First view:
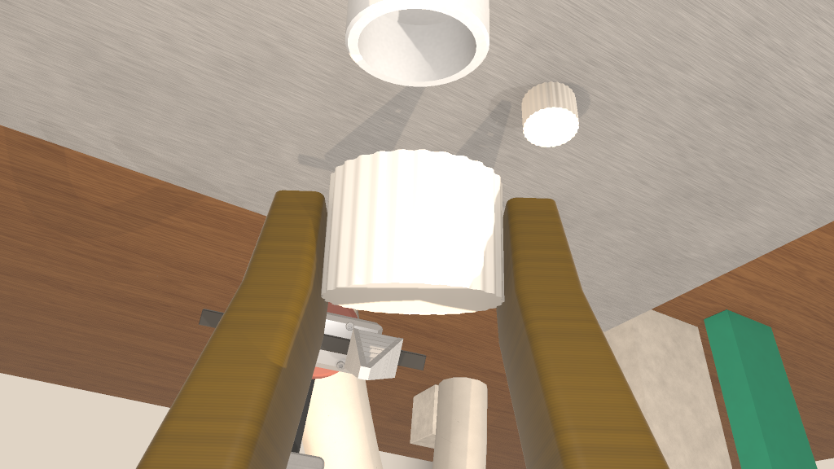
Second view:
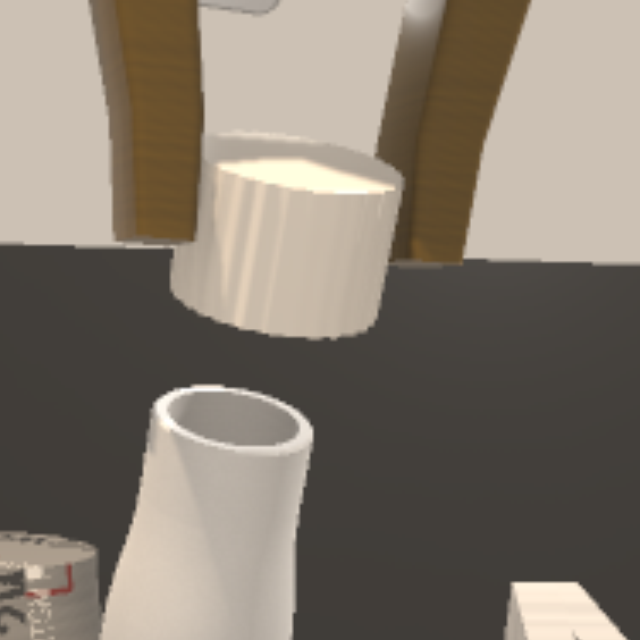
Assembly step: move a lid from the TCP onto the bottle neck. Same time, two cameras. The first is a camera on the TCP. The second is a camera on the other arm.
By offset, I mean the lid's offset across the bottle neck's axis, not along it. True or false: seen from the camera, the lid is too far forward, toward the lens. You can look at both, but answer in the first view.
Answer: False
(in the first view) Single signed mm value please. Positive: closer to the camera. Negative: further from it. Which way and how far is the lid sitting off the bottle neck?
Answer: -9
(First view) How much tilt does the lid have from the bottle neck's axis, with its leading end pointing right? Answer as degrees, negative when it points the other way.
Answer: 0.0
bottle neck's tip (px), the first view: (417, 49)
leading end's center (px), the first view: (416, 186)
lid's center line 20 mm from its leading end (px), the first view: (412, 291)
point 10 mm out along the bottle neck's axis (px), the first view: (415, 96)
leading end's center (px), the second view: (273, 299)
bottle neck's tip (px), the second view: (233, 417)
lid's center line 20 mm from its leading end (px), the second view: (295, 172)
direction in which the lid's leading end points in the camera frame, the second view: [-0.15, 0.91, 0.39]
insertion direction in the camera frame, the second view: [-0.15, 0.91, 0.39]
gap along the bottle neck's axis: 24 mm
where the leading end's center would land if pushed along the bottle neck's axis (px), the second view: (248, 440)
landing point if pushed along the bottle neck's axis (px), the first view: (419, 75)
